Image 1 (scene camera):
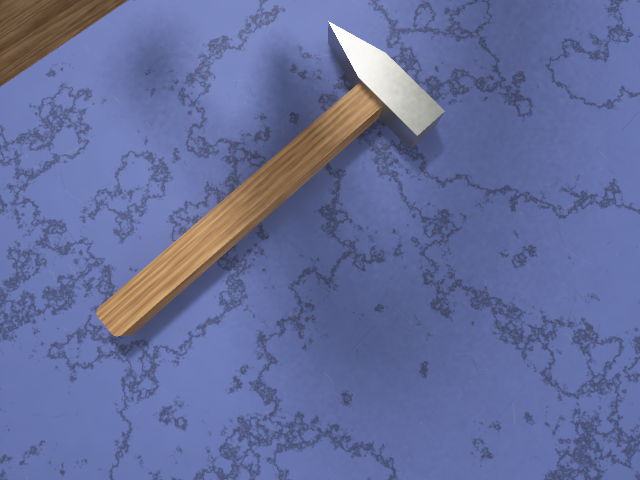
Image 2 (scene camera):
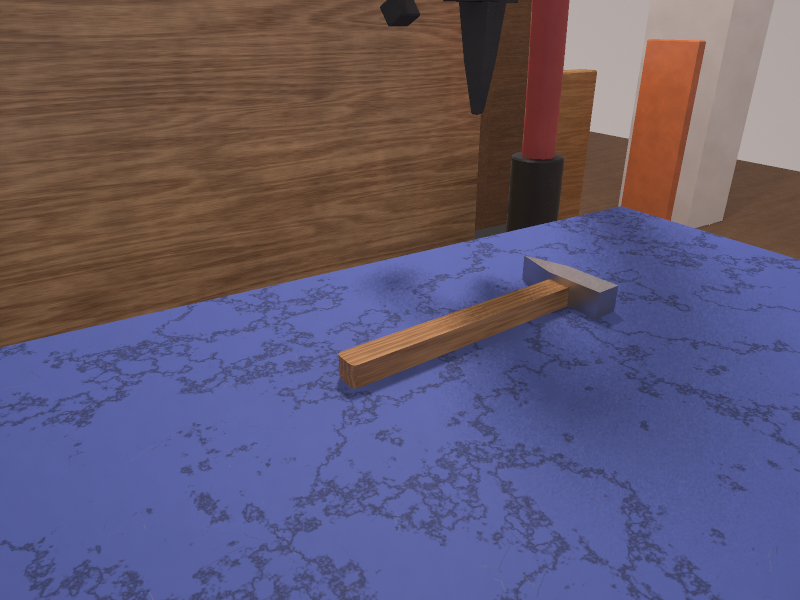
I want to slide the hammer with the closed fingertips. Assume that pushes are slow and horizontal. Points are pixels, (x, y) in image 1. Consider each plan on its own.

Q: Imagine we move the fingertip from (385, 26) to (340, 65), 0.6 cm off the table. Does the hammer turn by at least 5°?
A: Yes

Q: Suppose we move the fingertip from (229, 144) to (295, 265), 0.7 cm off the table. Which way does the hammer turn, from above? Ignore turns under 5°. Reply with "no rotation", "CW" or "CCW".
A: CCW

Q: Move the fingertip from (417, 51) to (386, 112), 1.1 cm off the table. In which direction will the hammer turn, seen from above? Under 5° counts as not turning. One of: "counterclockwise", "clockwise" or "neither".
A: clockwise

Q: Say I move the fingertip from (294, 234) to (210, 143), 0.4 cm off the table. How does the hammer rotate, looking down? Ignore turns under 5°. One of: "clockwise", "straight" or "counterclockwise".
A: clockwise

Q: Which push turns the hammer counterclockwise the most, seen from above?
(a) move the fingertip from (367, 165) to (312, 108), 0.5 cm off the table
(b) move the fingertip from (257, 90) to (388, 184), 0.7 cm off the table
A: (b)

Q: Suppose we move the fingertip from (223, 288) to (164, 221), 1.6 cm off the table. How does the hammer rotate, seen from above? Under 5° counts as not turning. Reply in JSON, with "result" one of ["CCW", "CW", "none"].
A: {"result": "CW"}
